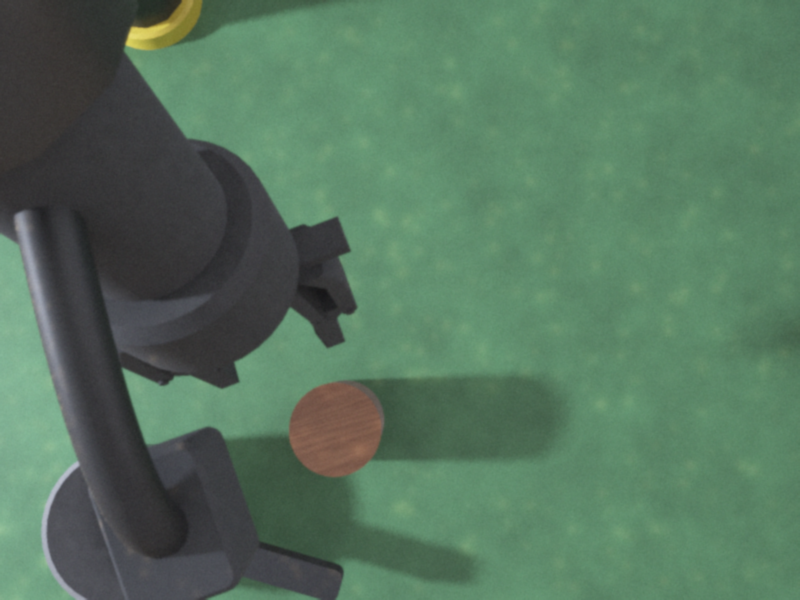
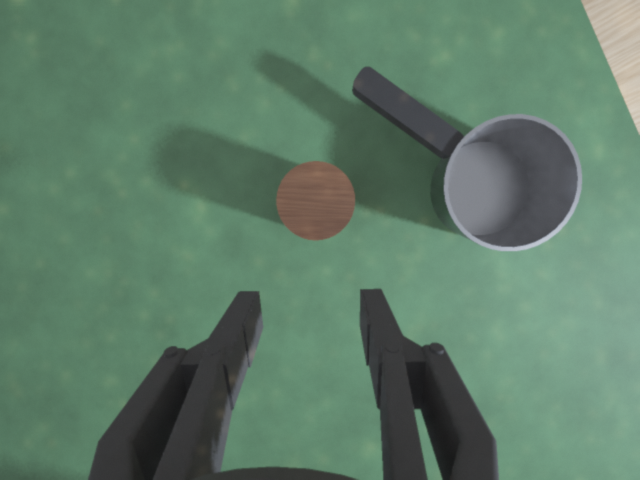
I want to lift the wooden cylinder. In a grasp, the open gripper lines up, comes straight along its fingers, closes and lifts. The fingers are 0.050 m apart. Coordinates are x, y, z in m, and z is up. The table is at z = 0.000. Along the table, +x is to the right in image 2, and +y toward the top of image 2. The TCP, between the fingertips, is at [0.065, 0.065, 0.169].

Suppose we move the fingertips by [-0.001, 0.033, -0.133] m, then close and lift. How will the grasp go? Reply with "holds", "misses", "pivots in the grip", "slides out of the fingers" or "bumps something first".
bumps something first
